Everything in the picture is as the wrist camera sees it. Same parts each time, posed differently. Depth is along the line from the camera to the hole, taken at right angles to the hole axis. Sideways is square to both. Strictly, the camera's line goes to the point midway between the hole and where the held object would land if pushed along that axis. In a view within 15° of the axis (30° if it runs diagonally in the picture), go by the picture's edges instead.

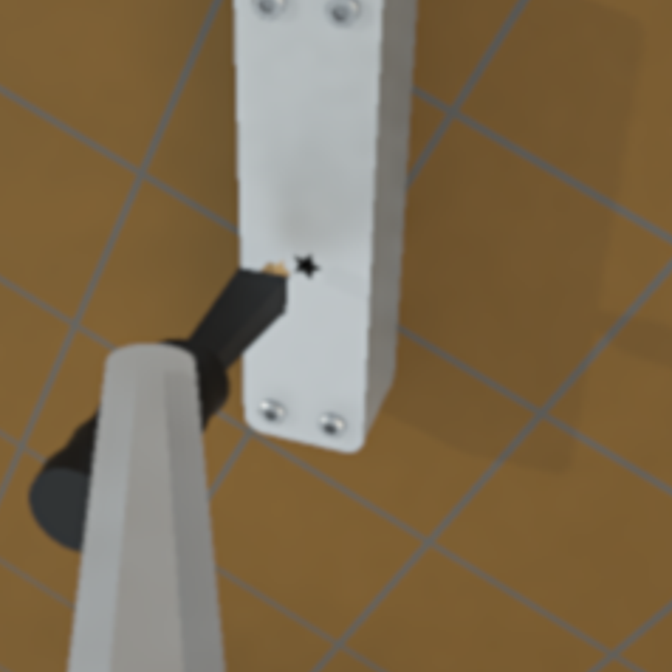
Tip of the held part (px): (278, 270)
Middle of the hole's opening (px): (306, 266)
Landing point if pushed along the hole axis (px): (288, 256)
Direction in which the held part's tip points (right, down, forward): [0.40, -0.43, 0.81]

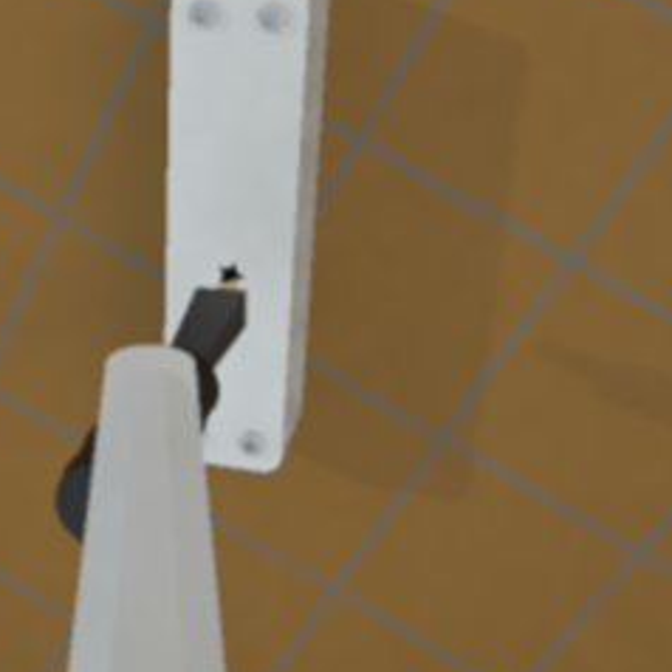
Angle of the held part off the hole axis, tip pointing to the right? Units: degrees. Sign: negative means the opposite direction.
-2
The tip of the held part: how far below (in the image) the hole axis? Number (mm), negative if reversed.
-1.6
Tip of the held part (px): (231, 290)
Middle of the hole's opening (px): (230, 275)
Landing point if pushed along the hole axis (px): (245, 268)
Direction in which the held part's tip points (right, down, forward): [0.25, -0.38, 0.89]
